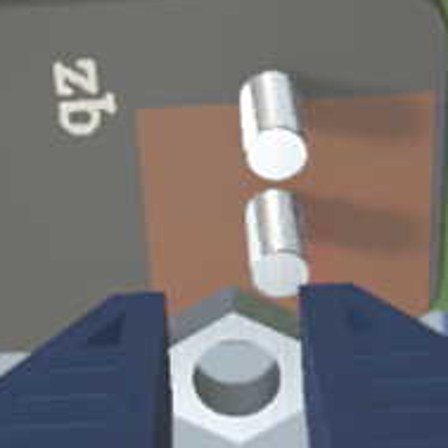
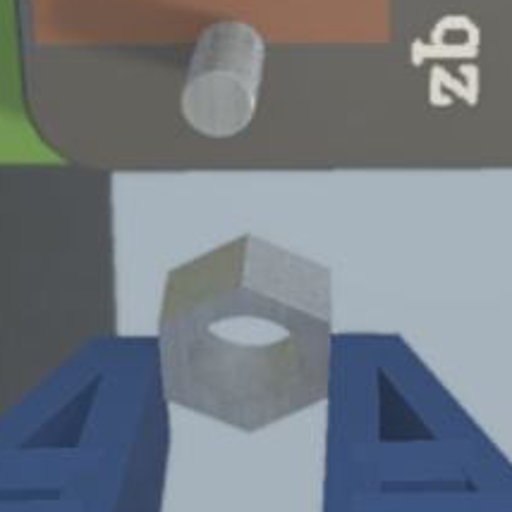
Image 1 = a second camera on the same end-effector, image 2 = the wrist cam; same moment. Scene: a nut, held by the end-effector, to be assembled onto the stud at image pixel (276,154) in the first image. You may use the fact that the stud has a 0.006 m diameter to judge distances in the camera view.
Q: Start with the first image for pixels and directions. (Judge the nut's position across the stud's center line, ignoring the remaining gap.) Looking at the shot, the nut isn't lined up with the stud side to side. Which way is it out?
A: Left

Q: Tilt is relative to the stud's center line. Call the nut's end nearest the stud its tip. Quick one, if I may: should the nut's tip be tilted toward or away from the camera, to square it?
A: Toward
